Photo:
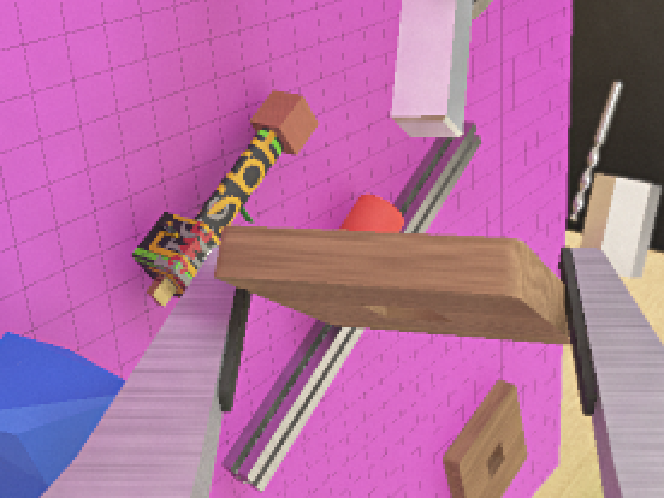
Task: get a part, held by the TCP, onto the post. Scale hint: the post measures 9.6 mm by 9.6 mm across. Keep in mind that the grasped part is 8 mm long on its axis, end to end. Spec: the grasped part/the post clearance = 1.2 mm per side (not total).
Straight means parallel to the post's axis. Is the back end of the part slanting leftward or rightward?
It slants leftward.

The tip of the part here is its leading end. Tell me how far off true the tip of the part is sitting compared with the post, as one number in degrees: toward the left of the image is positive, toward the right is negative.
-2°
